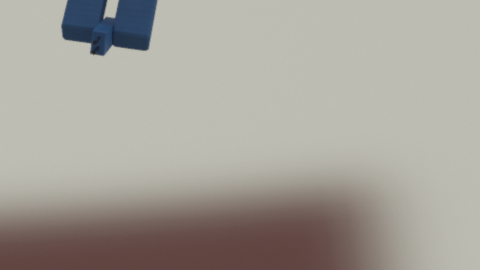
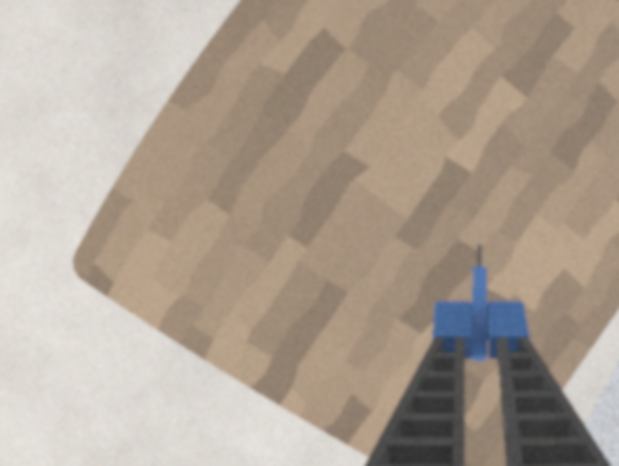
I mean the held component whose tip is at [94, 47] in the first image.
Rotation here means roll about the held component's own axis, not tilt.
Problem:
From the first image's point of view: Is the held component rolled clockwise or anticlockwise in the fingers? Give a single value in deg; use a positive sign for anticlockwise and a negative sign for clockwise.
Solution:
-1
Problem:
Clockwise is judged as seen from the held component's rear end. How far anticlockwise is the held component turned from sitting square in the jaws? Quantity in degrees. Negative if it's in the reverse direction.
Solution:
1
